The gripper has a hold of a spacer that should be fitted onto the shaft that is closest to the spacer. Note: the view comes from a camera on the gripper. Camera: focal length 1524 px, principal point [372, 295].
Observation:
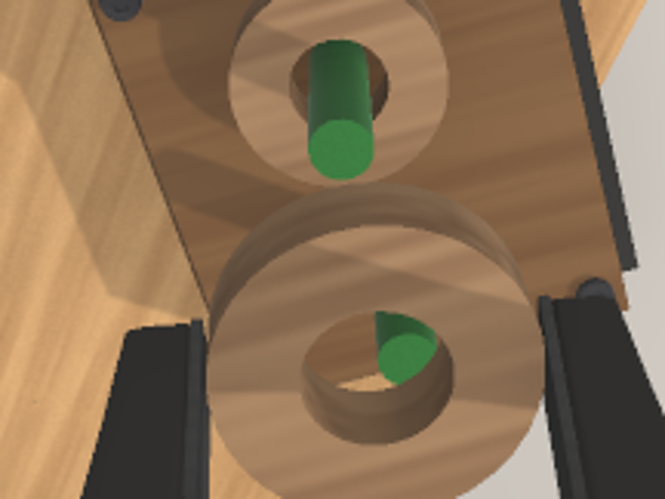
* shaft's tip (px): [341, 150]
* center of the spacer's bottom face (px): [369, 328]
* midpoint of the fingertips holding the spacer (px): [372, 334]
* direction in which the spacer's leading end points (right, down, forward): [-0.08, -0.47, 0.88]
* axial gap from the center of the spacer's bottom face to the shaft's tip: 59 mm
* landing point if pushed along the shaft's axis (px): [355, 114]
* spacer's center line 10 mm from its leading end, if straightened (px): [372, 378]

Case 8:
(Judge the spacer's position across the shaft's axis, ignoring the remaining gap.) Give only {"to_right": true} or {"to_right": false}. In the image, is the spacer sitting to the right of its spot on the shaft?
{"to_right": true}

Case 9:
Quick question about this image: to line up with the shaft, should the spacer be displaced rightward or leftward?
It should be displaced leftward.

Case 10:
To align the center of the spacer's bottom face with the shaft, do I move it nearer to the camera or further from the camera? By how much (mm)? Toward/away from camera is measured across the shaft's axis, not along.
further, 5 mm

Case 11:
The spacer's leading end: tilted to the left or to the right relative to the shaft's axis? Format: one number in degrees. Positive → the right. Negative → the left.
-2.5

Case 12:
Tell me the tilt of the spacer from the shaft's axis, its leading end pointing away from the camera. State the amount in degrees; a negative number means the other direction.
1.0

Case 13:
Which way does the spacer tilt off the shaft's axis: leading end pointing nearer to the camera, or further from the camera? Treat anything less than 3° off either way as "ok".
ok
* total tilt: 2.7°
